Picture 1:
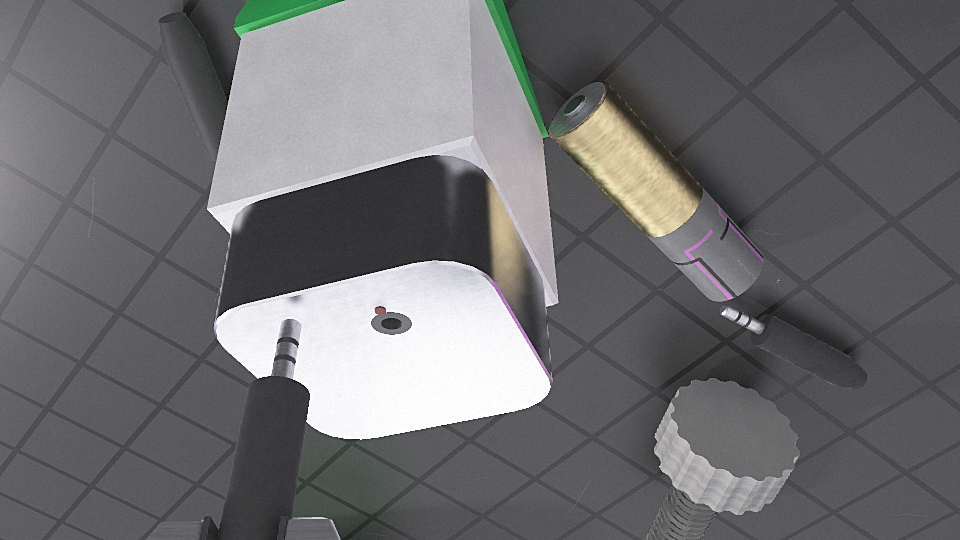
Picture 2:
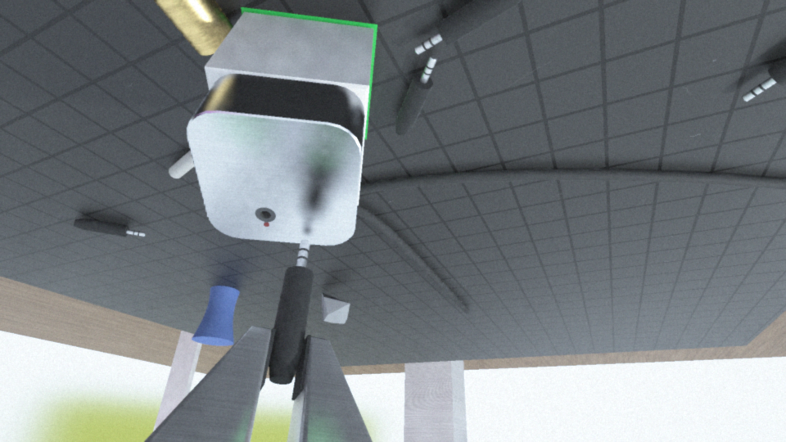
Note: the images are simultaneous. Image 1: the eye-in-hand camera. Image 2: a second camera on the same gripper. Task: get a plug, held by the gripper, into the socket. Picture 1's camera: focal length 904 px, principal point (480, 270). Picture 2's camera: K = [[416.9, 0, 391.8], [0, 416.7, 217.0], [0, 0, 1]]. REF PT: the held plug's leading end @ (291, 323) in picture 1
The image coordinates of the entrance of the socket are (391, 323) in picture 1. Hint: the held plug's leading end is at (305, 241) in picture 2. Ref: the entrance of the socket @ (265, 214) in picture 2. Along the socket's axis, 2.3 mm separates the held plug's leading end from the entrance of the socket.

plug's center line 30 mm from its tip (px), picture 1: (262, 485)
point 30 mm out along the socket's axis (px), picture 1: (385, 486)
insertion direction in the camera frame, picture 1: [-0.03, -0.80, 0.60]
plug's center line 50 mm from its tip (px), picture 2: (280, 380)
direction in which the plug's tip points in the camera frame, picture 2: [0.00, -0.75, 0.66]
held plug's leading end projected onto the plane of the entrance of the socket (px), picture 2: (306, 236)
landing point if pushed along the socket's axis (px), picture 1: (292, 311)

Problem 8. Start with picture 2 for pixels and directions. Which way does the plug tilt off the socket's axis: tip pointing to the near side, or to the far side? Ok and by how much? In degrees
near side, 4 degrees

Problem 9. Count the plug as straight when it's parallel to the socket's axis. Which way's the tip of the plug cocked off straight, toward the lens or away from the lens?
Toward

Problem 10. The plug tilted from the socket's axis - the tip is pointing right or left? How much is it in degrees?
left, 1 degree

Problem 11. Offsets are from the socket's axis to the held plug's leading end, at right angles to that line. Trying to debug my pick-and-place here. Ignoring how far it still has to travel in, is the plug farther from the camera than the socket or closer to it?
Farther

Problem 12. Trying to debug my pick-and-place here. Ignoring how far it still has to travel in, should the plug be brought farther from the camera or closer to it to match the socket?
Closer

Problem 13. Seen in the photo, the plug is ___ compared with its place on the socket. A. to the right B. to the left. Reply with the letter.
A

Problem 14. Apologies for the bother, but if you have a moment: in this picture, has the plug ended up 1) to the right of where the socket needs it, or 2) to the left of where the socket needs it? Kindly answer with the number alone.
1
